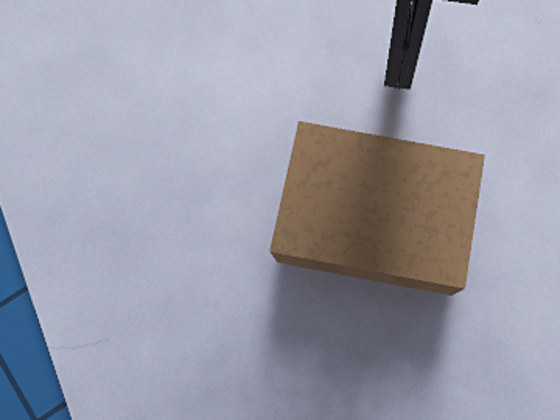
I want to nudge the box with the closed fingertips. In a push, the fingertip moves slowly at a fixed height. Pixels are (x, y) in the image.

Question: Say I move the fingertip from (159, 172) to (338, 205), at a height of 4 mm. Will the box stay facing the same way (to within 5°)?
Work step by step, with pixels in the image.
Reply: In the image, it goes mostly right.
The center of mass is at (377, 210). Projected to the push's height, it's at (376, 215).
The push's line passes through the center of mass.
Pushing right, through the center of mass, slides it with almost no turn.
Answer: Yes.
